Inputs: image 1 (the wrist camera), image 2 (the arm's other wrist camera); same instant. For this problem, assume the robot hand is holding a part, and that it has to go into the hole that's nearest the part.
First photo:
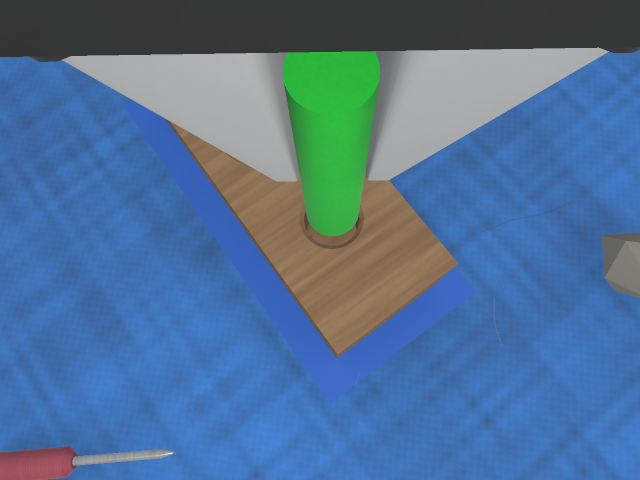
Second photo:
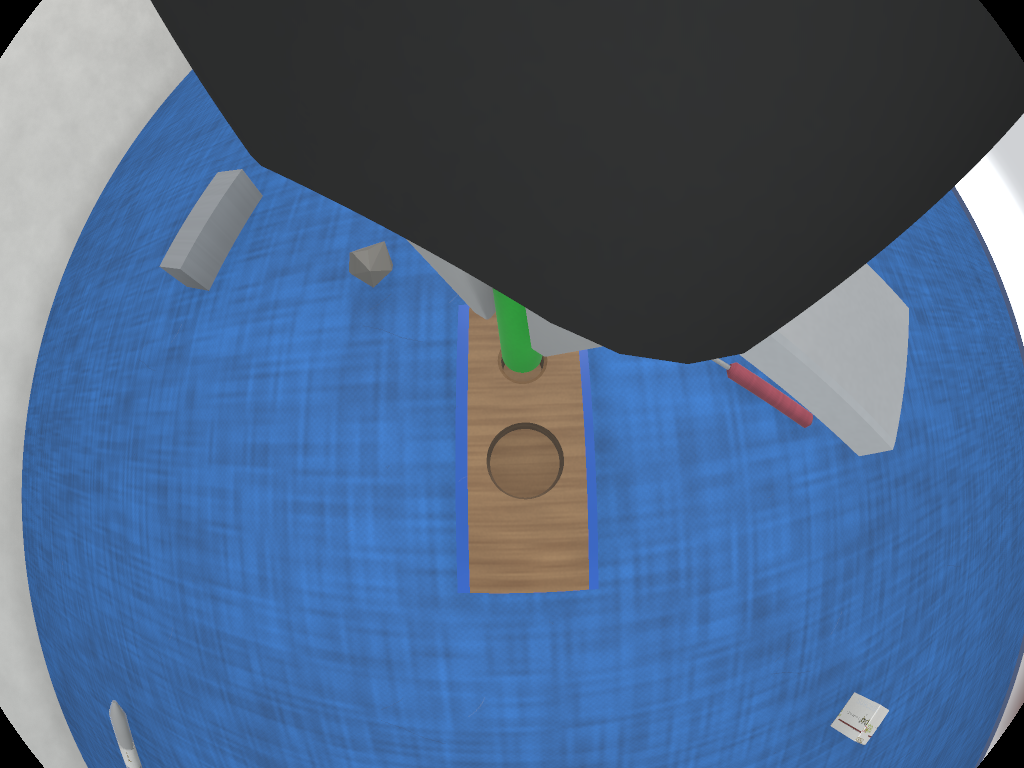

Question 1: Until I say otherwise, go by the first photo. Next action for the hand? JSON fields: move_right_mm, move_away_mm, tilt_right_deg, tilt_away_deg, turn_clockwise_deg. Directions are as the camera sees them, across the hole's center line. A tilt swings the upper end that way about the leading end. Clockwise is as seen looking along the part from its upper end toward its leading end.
{"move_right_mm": -0.2, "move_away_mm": 0.1, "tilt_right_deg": 0, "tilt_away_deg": 0, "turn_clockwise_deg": 0}

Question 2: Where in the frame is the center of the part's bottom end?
(332, 210)

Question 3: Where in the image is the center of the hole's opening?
(331, 217)

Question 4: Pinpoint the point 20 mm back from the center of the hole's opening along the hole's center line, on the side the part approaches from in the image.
(331, 185)

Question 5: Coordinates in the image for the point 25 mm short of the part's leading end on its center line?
(332, 163)

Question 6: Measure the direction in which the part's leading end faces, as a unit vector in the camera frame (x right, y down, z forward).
[0.03, 0.27, 0.96]

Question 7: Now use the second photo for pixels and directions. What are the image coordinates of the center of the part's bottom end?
(522, 353)

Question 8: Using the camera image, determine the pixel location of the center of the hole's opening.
(522, 360)

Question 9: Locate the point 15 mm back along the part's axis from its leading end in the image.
(522, 333)

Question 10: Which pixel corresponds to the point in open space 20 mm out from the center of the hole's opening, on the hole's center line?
(522, 334)

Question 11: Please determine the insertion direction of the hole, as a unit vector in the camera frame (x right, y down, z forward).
[0.03, 0.27, 0.96]

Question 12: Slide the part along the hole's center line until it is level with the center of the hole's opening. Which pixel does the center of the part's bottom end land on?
(522, 359)

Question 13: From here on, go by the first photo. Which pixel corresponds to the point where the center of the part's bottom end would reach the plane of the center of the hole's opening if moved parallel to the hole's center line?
(332, 218)
